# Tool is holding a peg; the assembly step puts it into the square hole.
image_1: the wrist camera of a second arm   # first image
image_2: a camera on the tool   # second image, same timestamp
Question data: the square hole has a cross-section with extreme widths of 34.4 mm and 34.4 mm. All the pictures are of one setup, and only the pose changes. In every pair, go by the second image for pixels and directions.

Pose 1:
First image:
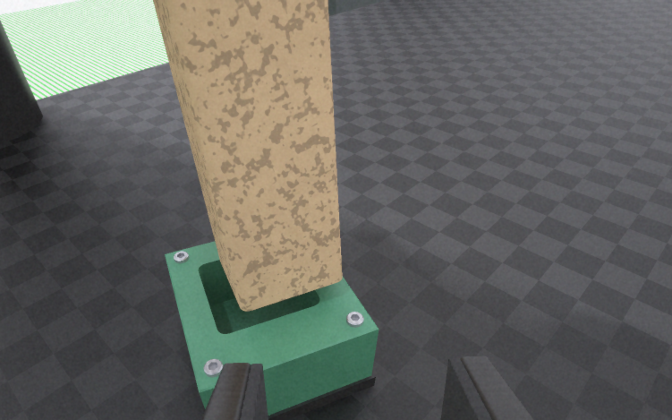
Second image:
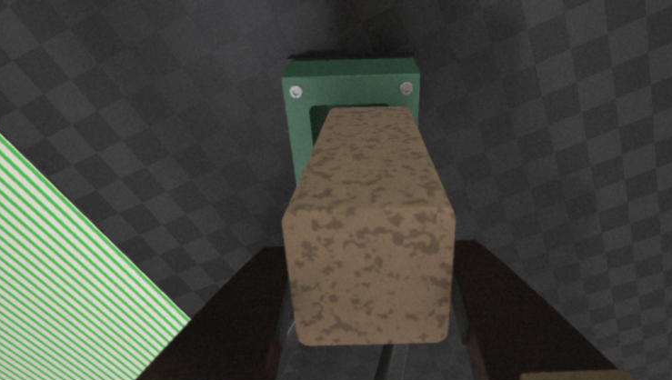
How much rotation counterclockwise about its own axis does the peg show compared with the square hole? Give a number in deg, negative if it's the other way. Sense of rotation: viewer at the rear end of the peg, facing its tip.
0.0
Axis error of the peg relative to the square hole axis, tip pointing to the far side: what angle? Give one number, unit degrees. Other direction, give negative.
8.4
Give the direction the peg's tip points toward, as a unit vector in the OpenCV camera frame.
[-0.01, -0.43, 0.90]
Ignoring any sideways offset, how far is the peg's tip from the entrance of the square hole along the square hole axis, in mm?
4.7 mm

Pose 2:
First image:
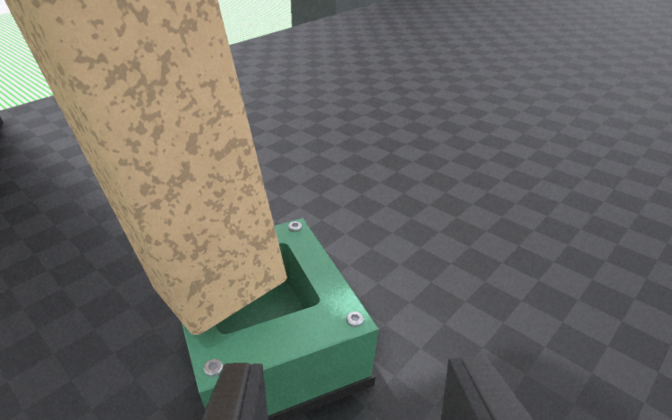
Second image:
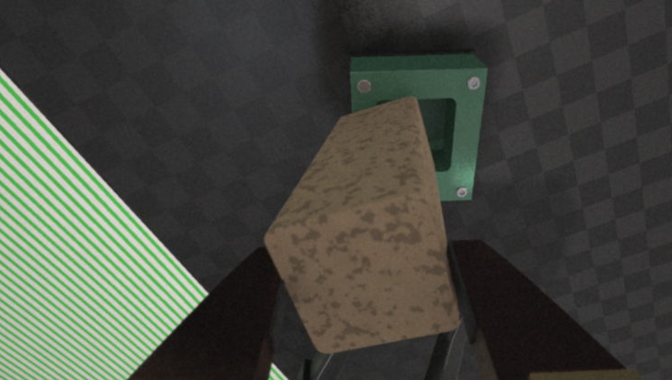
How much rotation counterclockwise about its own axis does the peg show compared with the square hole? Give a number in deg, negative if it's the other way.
16.4
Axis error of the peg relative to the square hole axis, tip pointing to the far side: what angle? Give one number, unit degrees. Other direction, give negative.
8.2
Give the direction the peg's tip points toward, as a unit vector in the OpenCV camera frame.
[0.07, -0.44, 0.89]
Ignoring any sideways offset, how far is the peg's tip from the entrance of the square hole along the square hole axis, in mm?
6.3 mm

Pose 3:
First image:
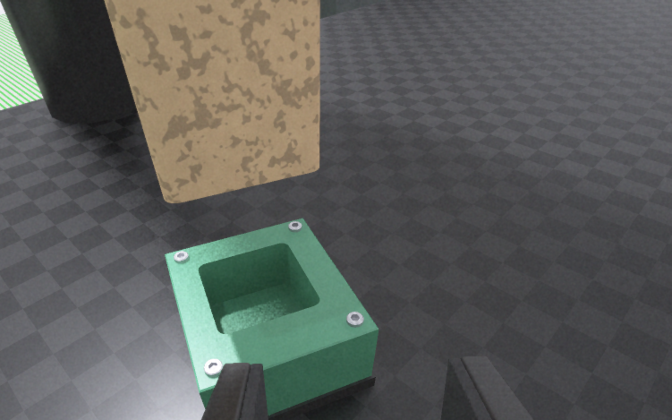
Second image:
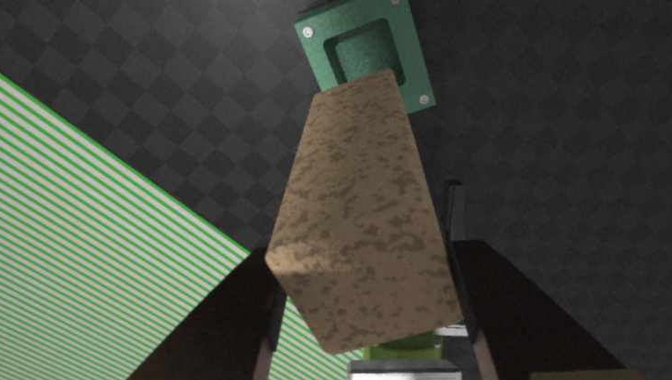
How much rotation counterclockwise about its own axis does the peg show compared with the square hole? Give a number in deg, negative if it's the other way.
-0.1
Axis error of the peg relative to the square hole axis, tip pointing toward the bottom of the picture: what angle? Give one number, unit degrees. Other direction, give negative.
0.0
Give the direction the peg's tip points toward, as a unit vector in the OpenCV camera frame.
[-0.03, -0.55, 0.83]
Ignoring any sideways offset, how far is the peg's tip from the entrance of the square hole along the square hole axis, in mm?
54.8 mm
